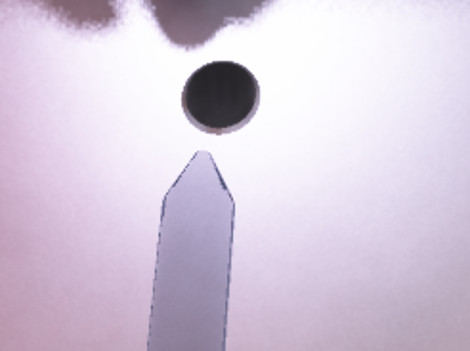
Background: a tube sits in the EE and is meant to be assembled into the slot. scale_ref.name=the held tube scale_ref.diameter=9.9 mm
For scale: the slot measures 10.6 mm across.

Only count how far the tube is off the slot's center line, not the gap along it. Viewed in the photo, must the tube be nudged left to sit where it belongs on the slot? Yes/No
No
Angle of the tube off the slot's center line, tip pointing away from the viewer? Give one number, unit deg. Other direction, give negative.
-13
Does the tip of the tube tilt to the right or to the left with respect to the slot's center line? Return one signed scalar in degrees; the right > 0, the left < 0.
4
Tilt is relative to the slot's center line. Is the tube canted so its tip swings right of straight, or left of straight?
Right
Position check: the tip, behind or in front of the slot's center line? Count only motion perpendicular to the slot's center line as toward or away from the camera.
in front
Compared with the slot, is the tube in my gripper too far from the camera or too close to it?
It's too close to the camera.
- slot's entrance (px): (220, 98)
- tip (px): (202, 156)
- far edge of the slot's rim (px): (221, 130)
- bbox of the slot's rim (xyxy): [185, 64, 256, 130]
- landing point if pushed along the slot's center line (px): (202, 83)
